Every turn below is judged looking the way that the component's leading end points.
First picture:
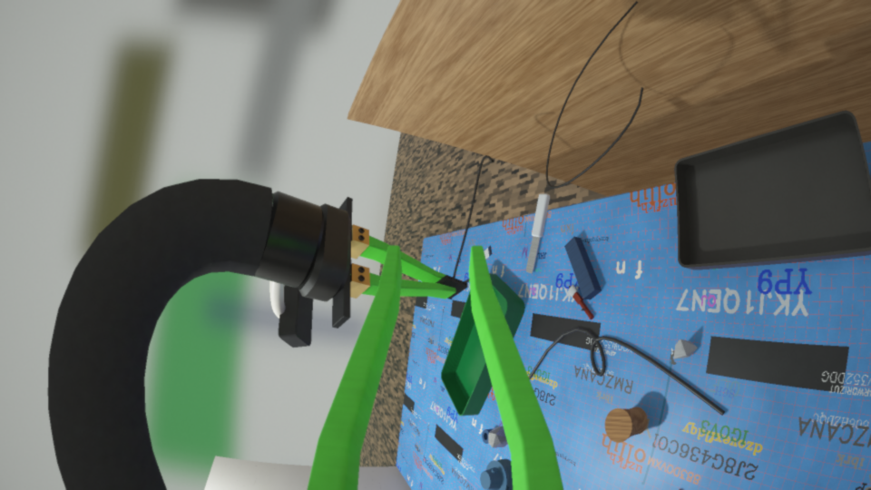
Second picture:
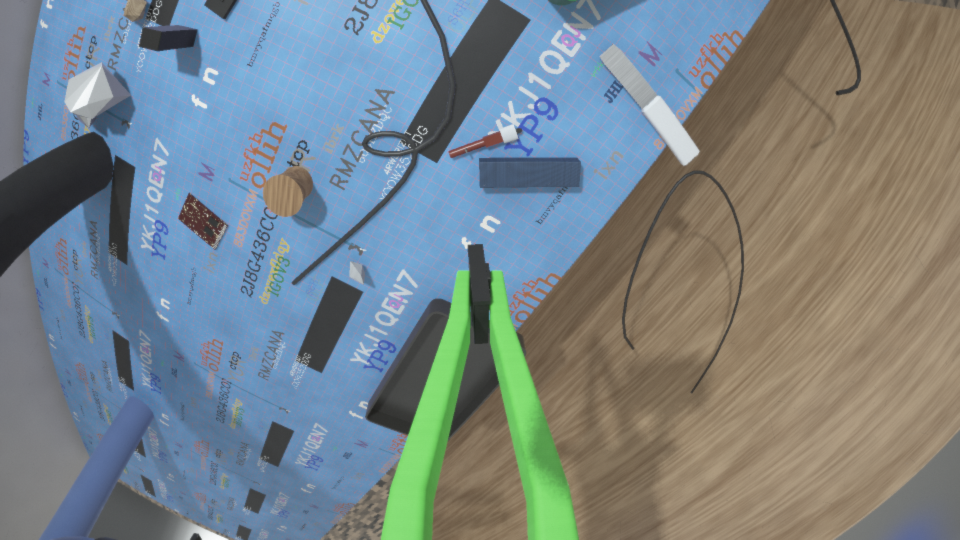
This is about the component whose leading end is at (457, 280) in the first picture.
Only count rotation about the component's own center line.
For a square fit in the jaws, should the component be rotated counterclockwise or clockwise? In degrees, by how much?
Clockwise, 5.1°
